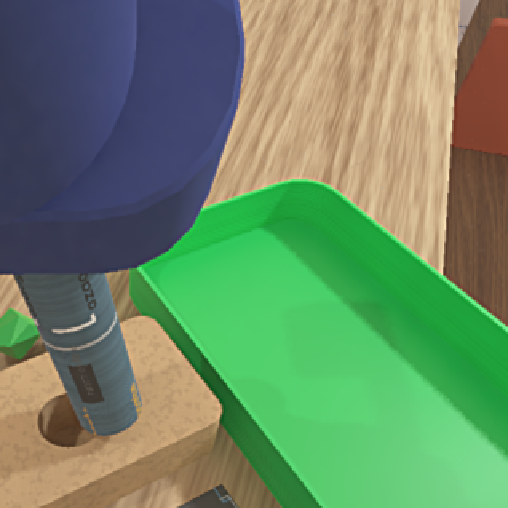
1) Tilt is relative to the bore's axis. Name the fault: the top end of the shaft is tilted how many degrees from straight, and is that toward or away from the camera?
6 degrees away from the camera

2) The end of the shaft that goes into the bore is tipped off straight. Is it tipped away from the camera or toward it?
toward

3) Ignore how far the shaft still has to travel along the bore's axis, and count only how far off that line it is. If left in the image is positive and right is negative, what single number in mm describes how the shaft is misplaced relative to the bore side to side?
-18.8 mm

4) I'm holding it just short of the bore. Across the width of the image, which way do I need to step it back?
To the left.

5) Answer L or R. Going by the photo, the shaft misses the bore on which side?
R

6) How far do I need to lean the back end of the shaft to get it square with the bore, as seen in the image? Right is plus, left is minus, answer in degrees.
10°
